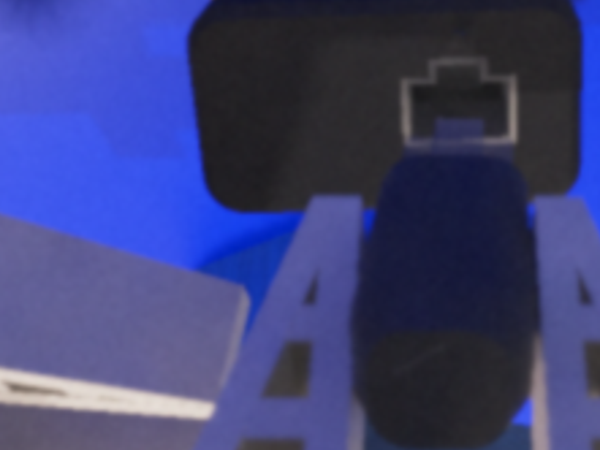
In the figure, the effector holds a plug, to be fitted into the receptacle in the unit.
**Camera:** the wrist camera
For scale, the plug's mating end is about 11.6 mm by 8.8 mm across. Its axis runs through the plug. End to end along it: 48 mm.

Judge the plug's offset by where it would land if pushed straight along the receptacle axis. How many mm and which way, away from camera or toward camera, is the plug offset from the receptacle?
3.1 mm away from the camera.
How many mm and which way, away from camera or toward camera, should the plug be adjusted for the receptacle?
3.1 mm toward the camera.
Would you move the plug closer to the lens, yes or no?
Yes
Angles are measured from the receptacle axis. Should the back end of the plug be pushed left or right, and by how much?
Right, 3°
